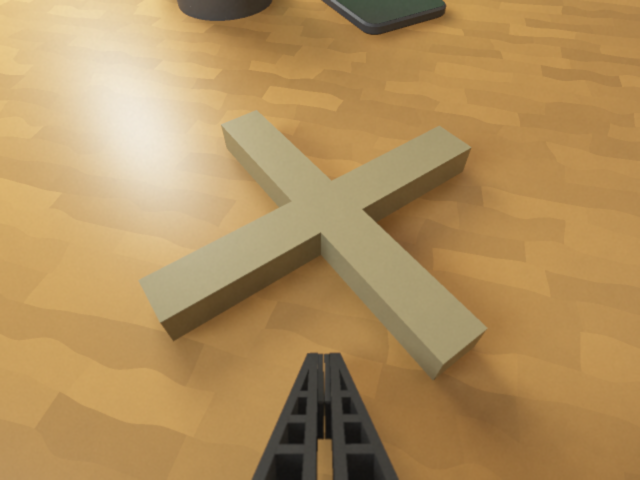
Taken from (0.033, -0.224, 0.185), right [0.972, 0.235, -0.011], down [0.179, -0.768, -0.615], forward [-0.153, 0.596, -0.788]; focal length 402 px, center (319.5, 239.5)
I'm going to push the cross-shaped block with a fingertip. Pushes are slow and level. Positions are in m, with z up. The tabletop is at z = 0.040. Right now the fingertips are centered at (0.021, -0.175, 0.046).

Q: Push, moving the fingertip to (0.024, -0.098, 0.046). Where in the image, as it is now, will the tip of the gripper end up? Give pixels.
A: (367, 210)

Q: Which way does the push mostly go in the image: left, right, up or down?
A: up

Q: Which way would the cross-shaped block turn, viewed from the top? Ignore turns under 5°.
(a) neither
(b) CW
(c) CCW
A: c

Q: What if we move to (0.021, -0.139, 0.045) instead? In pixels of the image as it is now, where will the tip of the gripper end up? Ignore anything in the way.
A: (344, 284)
